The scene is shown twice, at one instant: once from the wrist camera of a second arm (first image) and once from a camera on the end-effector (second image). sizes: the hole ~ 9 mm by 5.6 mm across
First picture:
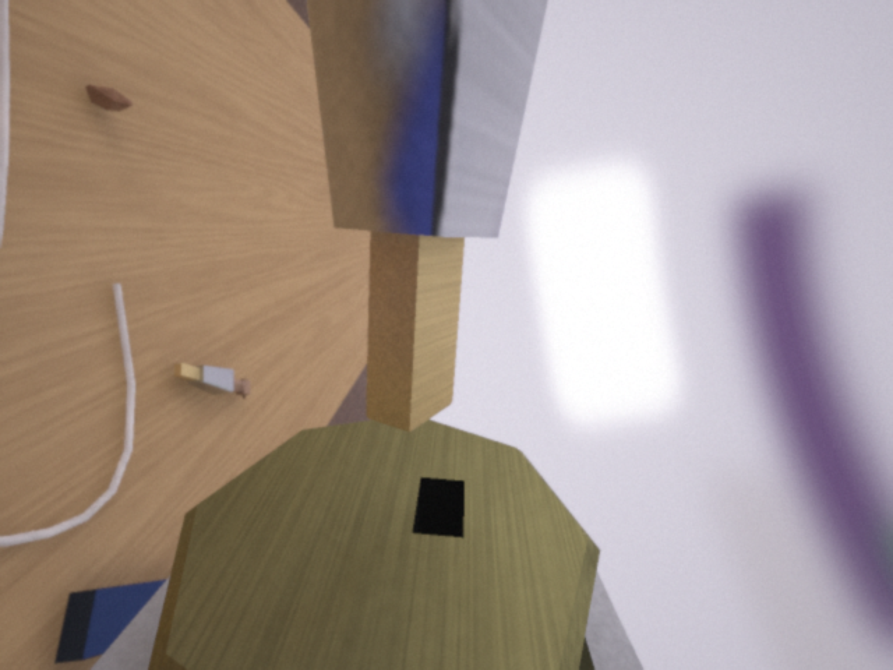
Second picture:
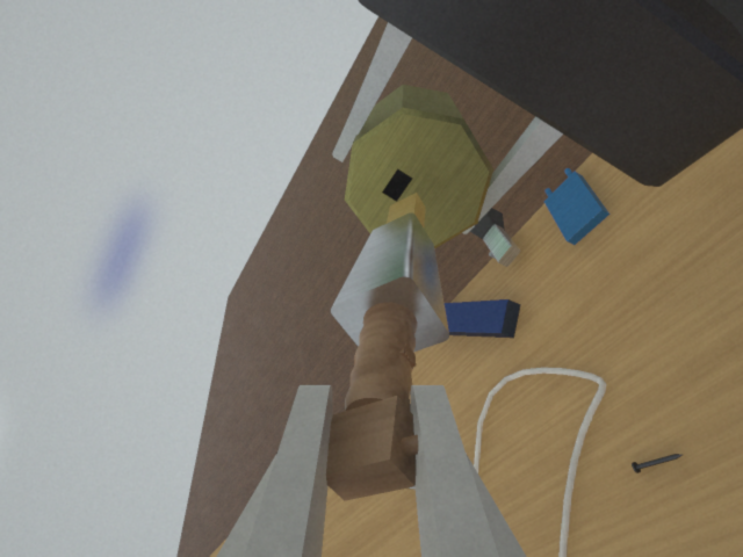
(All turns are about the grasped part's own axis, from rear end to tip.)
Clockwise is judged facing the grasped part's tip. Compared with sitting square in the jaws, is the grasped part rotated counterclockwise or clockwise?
clockwise
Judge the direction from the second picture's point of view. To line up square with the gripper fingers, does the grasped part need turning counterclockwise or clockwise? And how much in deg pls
clockwise, 32°
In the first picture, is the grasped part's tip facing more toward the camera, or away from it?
away
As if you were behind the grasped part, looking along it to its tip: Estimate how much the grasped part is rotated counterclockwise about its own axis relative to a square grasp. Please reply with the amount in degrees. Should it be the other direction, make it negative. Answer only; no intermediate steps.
32
